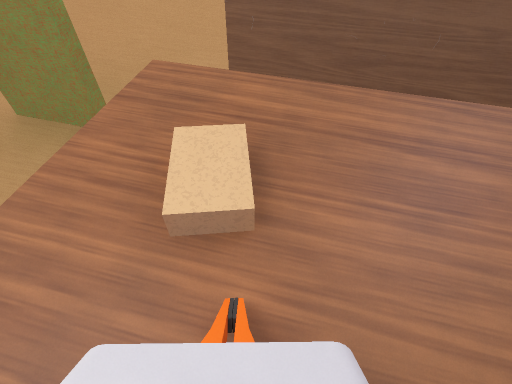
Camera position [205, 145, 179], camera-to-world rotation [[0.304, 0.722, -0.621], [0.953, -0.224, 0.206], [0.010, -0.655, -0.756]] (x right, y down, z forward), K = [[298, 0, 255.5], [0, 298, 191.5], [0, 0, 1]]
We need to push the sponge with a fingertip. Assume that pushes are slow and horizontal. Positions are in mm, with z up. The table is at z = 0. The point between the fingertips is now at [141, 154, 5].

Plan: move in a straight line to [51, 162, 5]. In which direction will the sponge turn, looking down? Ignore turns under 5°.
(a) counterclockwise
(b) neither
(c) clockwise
b
